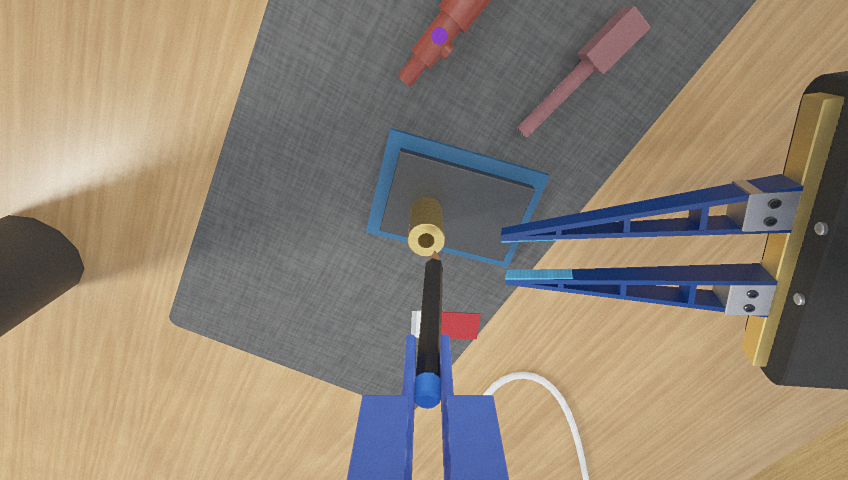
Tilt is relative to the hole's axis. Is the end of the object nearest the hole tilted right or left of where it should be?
right
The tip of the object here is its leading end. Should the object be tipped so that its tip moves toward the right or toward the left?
Its tip should move toward the left.
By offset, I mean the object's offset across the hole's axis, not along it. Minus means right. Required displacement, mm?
4.8 mm
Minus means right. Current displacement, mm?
-4.8 mm
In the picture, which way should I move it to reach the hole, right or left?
left
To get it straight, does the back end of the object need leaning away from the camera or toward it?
Toward the camera
